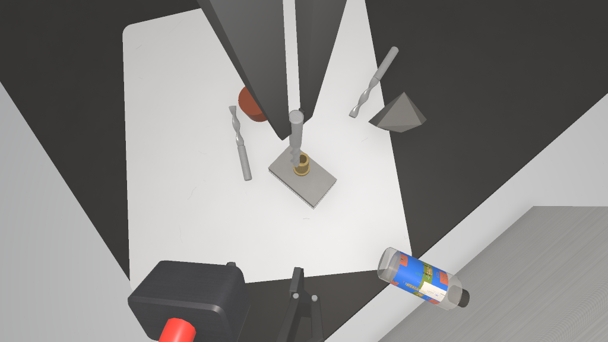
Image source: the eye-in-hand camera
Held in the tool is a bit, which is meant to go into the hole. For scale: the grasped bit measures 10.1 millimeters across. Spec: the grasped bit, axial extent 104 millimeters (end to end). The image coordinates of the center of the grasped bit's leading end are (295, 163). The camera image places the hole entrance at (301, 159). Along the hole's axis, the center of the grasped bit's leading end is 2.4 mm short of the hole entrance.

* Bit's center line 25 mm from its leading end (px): (295, 155)
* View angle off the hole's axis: 21°
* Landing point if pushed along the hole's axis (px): (295, 164)
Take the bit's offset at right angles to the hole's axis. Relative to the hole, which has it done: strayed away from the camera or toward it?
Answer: toward
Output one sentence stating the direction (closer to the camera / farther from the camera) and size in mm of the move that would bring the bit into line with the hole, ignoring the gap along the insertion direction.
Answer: Move it 5.7 mm farther from the camera.
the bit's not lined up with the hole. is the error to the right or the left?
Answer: to the left
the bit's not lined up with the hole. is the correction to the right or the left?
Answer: to the right
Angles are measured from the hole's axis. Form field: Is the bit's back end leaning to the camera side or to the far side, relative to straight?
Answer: The back end leans 3° to the camera side.
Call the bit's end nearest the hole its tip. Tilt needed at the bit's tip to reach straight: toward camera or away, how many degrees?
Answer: Toward, 3°
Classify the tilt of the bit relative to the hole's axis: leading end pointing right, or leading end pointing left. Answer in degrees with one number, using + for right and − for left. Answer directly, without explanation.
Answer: -1
